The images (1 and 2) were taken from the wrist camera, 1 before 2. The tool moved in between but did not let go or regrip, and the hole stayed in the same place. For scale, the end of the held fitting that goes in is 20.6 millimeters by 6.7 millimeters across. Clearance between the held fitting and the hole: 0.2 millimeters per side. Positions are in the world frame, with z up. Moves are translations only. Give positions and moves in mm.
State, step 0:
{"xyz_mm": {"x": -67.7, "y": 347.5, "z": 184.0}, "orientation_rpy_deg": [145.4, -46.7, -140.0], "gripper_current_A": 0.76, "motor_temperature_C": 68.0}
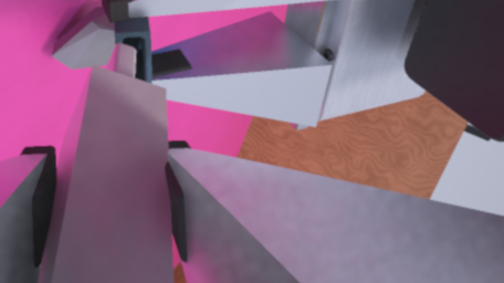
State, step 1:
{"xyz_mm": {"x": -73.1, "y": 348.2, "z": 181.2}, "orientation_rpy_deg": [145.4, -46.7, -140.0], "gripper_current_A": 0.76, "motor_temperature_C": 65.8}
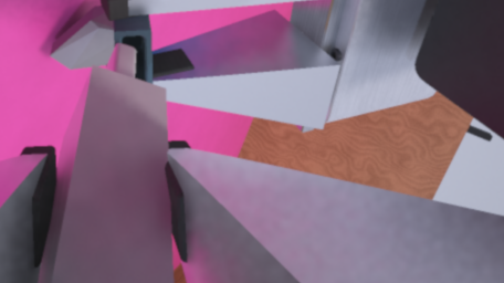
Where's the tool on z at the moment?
181.2
